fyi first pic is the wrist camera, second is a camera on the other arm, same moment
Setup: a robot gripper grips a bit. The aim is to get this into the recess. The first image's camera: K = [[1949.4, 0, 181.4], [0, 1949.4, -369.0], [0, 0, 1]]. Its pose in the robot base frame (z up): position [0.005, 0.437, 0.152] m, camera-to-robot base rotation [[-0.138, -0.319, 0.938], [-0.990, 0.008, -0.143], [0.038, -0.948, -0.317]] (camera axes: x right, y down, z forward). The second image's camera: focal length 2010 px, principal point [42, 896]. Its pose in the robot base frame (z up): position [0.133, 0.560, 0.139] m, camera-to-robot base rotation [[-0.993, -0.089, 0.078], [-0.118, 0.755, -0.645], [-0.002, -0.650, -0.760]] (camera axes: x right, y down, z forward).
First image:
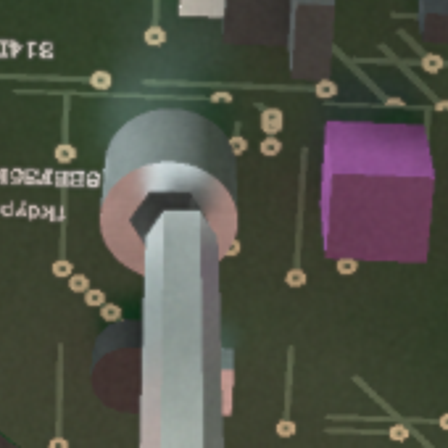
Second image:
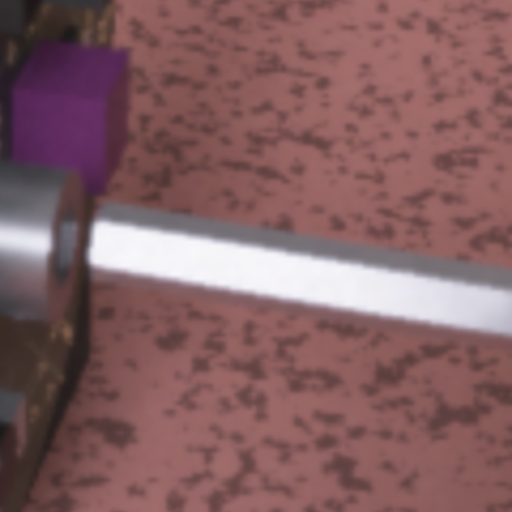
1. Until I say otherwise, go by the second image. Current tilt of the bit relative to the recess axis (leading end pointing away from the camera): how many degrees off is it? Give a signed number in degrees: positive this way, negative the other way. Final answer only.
-2

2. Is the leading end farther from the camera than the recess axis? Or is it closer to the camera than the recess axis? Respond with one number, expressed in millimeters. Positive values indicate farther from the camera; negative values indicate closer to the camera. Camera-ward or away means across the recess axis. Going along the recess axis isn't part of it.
0.8

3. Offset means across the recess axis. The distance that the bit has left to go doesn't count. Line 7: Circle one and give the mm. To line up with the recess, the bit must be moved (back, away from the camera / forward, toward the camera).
Forward, toward the camera, 0.8 mm
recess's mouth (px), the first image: [168, 221]
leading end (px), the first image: [181, 234]
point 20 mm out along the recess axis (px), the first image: [163, 376]
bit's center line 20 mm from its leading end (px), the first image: [181, 400]
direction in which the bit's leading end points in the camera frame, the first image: [0.00, -0.35, 0.94]
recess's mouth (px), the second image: [65, 247]
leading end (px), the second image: [95, 240]
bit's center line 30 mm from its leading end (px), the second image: [461, 302]
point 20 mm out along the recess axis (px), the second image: [307, 283]
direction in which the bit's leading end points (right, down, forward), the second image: [-0.97, -0.21, 0.14]
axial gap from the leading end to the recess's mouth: 2.2 mm
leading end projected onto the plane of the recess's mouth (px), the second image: [69, 236]
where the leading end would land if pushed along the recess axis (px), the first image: [182, 219]
